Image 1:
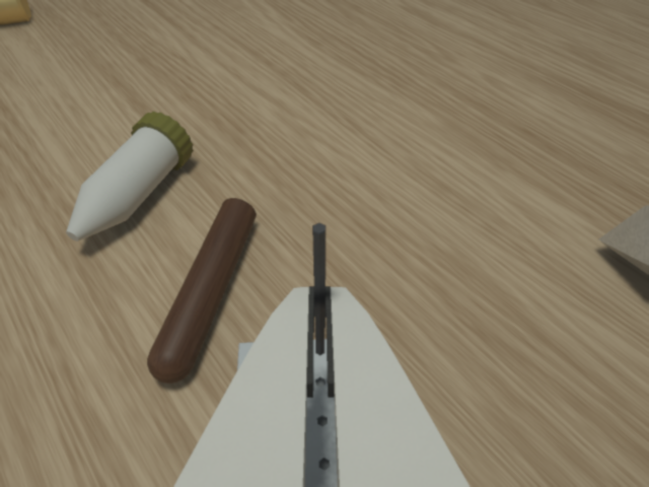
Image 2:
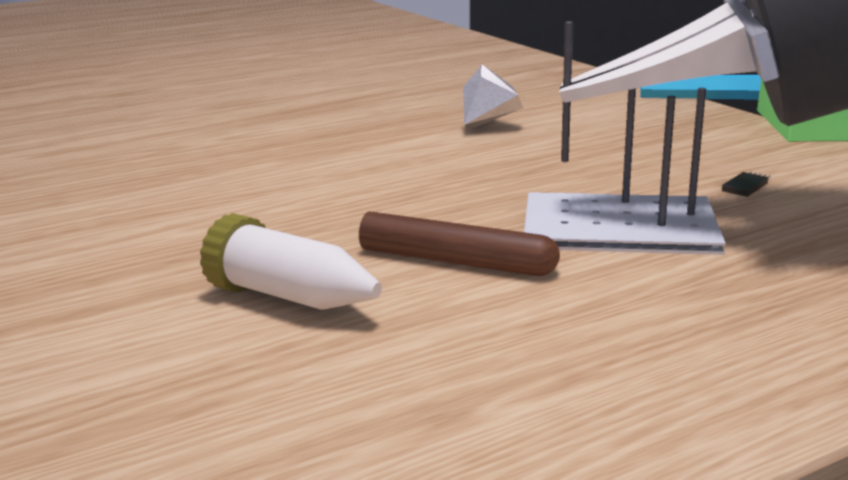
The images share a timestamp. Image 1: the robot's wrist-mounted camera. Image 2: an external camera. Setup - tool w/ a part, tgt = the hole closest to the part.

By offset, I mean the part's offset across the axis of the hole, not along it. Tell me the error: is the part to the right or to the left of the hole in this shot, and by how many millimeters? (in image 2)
To the left, 1 millimeter
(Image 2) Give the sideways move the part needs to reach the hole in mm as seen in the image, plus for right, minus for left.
+1 mm
